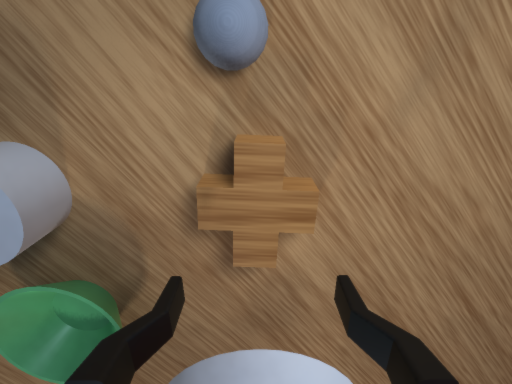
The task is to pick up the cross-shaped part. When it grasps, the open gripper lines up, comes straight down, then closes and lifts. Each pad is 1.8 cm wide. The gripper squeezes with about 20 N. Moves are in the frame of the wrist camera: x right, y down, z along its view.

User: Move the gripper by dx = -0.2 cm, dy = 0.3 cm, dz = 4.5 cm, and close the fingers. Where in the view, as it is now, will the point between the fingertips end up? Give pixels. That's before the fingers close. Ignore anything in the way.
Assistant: [256, 270]

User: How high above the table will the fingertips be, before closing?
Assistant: 1.2 cm

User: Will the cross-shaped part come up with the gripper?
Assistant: No.
